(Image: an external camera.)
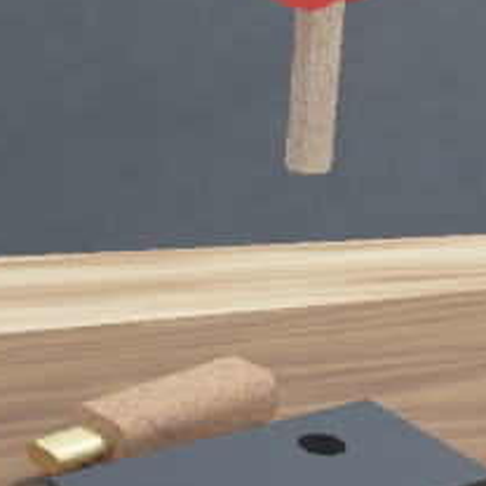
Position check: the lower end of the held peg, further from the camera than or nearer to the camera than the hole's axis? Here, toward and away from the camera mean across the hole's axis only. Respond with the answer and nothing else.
further

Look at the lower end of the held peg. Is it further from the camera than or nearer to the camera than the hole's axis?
further

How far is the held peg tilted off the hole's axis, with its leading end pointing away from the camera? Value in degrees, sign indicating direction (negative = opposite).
-1

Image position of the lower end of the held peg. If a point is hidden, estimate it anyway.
(308, 168)

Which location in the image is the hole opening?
(322, 444)

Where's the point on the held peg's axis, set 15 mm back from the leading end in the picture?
(314, 83)

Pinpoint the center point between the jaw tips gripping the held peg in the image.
(320, 1)

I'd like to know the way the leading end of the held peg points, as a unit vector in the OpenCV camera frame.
[-0.03, 0.93, 0.38]

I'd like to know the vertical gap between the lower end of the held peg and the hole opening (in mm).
49.0

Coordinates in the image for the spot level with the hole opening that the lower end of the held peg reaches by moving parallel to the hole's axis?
(277, 421)

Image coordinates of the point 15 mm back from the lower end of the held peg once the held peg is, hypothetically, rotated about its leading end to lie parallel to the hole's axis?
(318, 84)
